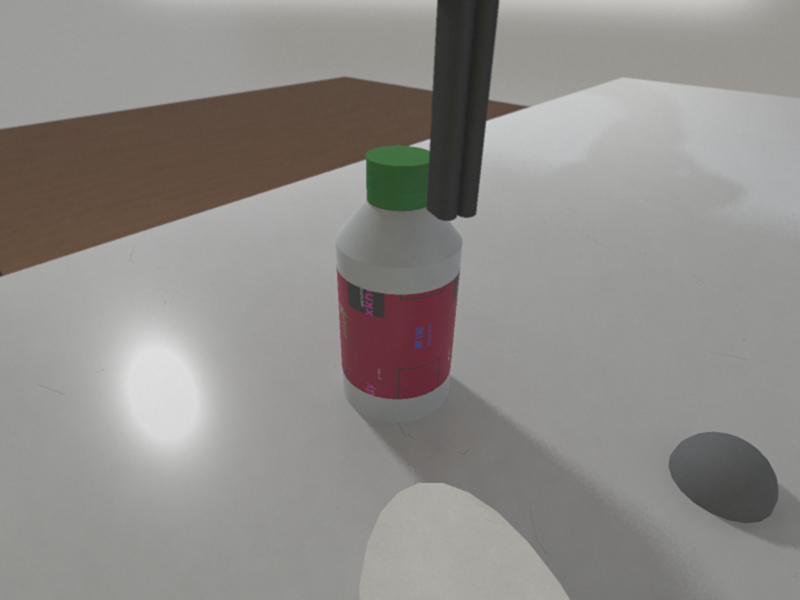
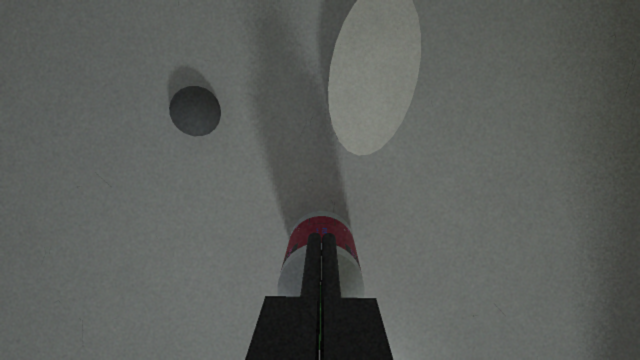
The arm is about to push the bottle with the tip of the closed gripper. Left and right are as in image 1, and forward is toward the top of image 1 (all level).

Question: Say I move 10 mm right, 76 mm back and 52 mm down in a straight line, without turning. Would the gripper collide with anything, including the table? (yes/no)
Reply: no
